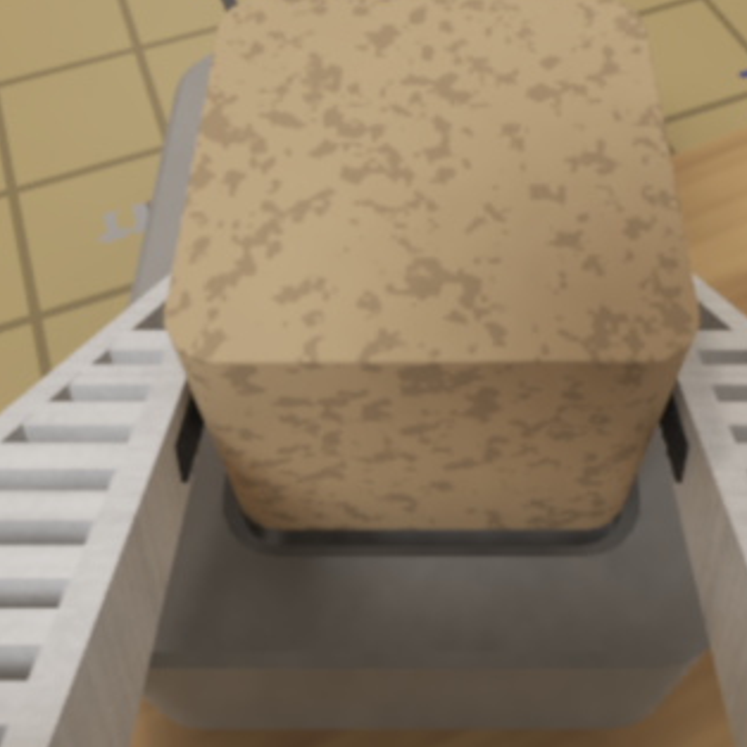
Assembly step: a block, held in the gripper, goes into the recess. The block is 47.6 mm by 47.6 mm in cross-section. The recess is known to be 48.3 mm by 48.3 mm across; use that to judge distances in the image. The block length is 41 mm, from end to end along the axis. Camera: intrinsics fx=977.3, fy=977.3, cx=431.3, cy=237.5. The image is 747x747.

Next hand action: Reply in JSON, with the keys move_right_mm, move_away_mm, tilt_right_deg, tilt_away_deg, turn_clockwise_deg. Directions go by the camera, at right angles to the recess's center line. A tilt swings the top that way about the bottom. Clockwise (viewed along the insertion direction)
{"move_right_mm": -0.1, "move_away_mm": 0.0, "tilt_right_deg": 0, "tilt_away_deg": 0, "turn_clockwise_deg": 0}
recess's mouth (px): (431, 365)
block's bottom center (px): (431, 355)
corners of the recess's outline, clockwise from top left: (271, 224), (591, 224), (629, 540), (233, 540)
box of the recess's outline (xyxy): [233, 224, 629, 540]
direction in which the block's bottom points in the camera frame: [0.00, 0.59, 0.81]
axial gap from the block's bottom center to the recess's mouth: 2.7 mm
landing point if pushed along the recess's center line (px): (431, 365)
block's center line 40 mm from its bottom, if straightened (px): (431, 158)
